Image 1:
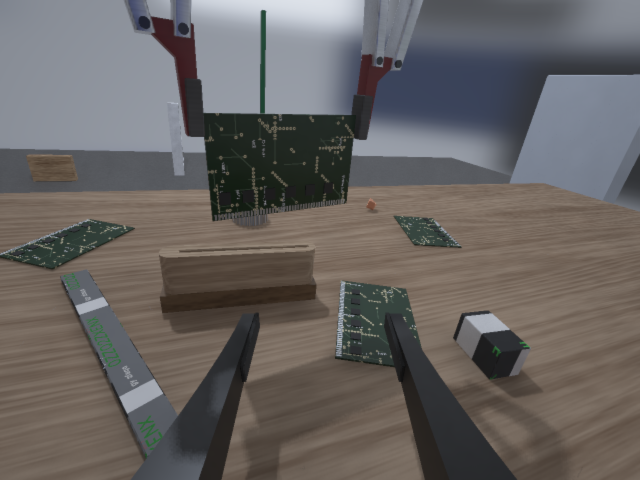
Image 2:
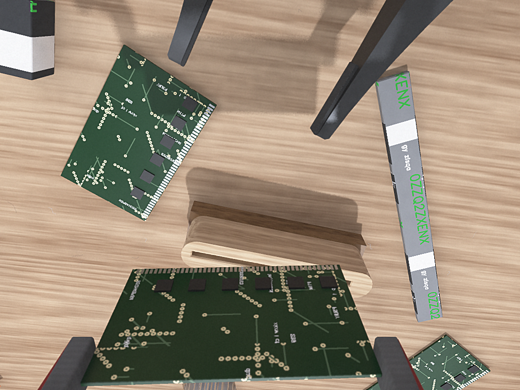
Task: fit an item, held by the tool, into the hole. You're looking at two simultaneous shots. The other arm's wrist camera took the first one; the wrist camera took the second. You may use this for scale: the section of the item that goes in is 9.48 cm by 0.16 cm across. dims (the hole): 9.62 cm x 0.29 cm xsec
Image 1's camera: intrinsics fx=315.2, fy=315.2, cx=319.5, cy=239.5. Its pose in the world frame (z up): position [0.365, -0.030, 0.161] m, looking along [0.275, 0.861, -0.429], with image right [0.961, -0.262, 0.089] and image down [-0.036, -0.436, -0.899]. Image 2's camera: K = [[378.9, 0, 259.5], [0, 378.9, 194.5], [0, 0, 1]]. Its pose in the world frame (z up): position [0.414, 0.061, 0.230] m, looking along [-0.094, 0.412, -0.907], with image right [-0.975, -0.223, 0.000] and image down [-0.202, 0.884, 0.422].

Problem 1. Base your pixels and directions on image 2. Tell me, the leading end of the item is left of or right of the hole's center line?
left
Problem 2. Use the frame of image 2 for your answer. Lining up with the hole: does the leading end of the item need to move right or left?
right
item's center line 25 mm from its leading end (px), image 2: [235, 304]
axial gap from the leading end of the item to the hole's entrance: 39.5 mm
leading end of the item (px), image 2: [237, 268]
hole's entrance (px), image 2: [272, 269]
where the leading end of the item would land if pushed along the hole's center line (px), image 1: [283, 262]
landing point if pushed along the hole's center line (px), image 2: [241, 225]
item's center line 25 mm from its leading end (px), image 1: [286, 174]
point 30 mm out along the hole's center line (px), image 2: [274, 303]
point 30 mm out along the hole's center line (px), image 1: [246, 211]
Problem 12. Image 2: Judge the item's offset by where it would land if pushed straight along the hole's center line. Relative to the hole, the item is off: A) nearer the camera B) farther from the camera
A
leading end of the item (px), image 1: [285, 211]
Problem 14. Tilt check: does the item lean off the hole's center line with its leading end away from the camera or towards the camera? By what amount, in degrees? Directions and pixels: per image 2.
0.9° away
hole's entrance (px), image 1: [246, 248]
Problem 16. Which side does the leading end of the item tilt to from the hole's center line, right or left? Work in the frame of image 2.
left
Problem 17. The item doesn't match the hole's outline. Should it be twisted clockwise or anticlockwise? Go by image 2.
clockwise
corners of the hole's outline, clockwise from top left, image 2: [194, 252], [349, 281], [348, 285], [193, 256]
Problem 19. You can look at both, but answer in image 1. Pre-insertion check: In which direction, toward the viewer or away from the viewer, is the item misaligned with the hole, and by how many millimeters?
Toward the viewer, 21.6 mm
